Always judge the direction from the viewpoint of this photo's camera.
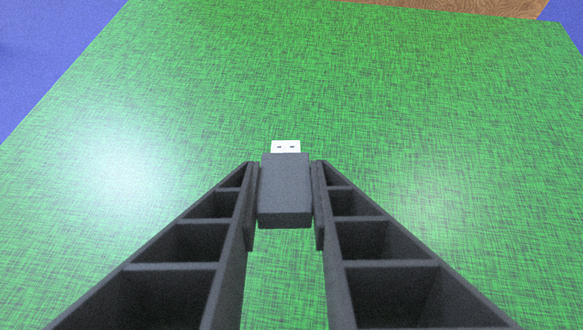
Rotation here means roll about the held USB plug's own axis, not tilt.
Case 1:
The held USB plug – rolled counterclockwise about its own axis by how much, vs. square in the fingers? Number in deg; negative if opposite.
0

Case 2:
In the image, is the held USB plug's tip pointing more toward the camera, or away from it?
Away
